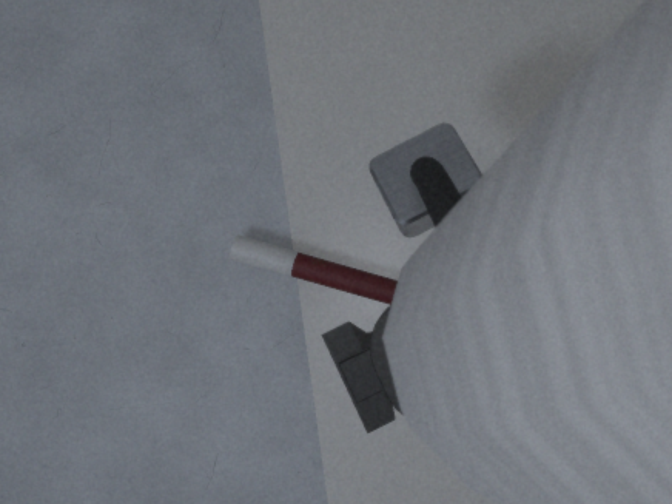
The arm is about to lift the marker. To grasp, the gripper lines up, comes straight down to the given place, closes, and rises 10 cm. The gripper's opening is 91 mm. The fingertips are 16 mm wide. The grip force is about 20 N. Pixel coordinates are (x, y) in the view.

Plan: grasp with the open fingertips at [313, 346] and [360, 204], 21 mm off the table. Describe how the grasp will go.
The fingers miss it, and close on air.
